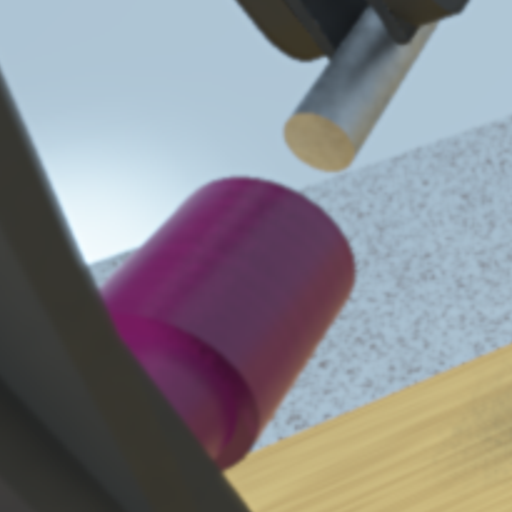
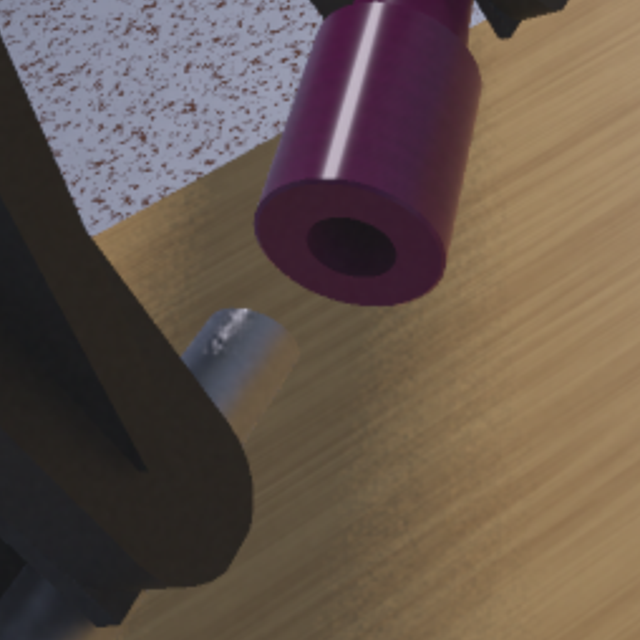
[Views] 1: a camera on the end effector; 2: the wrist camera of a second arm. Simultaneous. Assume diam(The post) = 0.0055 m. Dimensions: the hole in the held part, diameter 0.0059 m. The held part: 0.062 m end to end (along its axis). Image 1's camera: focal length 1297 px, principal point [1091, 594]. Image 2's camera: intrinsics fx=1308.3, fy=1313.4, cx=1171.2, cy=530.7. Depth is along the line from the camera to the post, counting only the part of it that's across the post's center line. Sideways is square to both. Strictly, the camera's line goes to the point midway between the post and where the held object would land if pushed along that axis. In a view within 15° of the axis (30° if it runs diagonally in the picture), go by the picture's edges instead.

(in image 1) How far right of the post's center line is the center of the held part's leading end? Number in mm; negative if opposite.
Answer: 1.3

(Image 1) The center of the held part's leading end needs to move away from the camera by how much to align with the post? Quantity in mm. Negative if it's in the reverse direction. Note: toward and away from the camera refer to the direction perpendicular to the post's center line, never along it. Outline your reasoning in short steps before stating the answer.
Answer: Image 1: leading end at [269, 251], post at [319, 143]
Image 2: leading end at [352, 248], post at [253, 340]
Let g be the gap along the axis, d the offset away from image 1's camera, and s the offset to the right in image 1
s ≈ 1.3 mm
In image 1 it looks 9.5 mm out along the axis: 0.62 g + 0.78 d - 0.01 s = 9.5
In image 2 it looks 1.8 mm across the axis (right is positive): 0.94 d + 0.35 s = 1.8
Solving: g = 13.5 mm, d = 1.4 mm
Answer: -1.4

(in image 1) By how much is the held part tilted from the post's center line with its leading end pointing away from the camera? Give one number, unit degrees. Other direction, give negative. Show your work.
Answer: If it were straight, the held part would be seen about 43° from end-on
It's seen about 33° from end-on
Its back end leans 43 - 33 = 10° towards the camera, so its leading end points away from the camera
Answer: 10
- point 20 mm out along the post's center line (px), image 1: [227, 280]
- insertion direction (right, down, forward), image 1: [-0.05, -0.75, 0.66]
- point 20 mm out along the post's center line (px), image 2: [364, 180]
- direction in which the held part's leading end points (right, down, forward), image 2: [0.18, 0.79, -0.58]
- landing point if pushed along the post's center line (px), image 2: [277, 360]
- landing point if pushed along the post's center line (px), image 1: [326, 163]
